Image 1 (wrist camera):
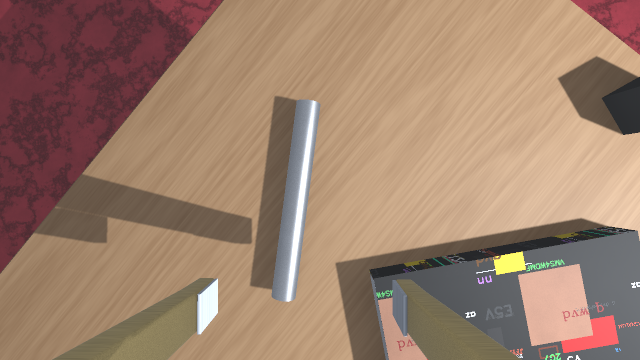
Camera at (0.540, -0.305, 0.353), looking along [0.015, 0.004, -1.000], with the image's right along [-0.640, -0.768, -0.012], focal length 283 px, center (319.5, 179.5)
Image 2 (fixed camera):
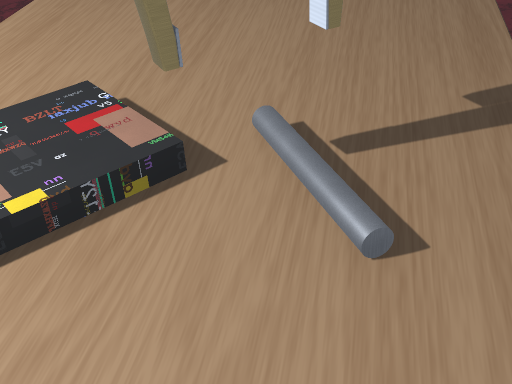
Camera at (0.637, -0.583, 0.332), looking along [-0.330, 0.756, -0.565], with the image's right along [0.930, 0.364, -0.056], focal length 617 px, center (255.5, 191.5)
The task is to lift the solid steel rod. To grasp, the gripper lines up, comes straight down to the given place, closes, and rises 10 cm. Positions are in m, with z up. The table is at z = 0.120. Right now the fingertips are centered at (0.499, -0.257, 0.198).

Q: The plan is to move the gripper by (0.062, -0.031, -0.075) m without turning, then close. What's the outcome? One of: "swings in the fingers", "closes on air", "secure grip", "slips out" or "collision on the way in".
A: secure grip

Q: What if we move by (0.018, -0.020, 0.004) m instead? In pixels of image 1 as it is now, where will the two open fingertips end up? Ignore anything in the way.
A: (222, 249) and (401, 250)

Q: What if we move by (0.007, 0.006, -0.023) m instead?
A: (218, 278) and (369, 279)

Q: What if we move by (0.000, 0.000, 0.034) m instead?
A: (188, 327) and (411, 329)

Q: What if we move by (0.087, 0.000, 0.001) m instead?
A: (116, 173) and (289, 174)

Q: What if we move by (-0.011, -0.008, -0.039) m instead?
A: (258, 278) and (398, 279)

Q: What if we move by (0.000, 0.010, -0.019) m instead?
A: (216, 293) and (371, 295)

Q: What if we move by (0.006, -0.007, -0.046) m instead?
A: (244, 256) and (378, 257)
